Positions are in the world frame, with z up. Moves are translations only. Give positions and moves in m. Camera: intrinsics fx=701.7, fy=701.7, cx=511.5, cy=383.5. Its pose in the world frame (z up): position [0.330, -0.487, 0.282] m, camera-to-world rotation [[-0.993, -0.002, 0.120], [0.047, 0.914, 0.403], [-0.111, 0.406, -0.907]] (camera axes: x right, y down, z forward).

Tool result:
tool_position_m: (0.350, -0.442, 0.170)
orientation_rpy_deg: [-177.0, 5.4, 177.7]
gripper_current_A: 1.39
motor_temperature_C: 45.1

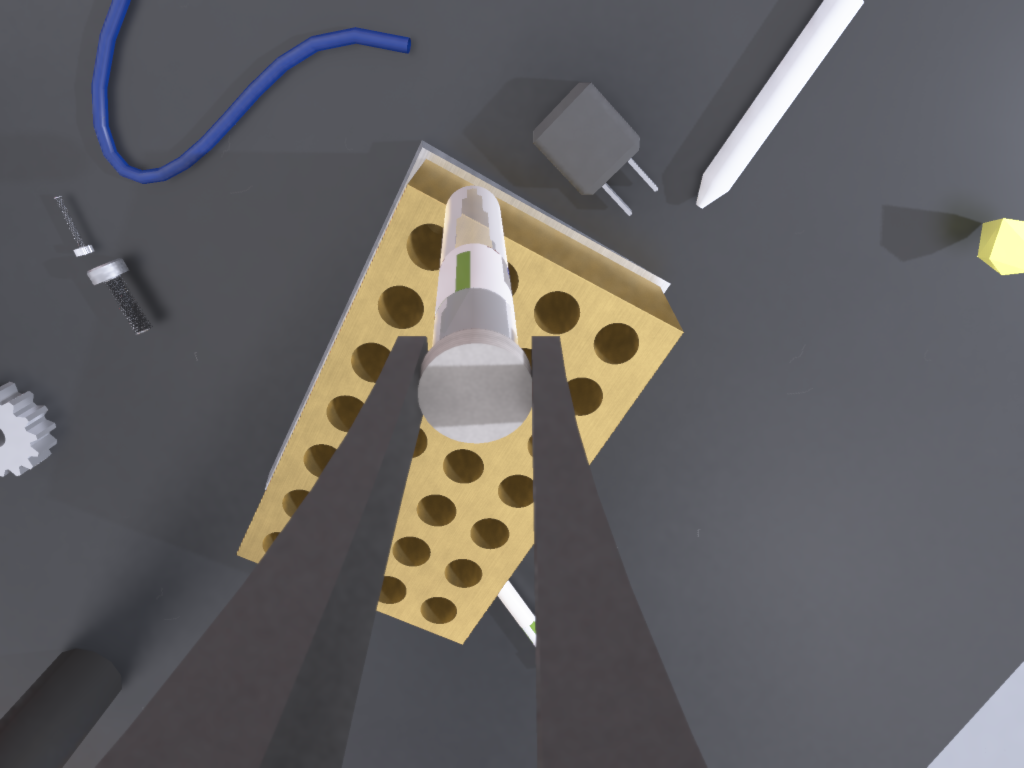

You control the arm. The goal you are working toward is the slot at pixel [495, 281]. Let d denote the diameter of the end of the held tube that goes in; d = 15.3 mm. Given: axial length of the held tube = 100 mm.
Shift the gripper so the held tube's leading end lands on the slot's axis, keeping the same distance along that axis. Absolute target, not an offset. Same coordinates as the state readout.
(0.347, -0.412, 0.168)

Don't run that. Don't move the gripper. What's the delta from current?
(0.000, 0.000, 0.000)
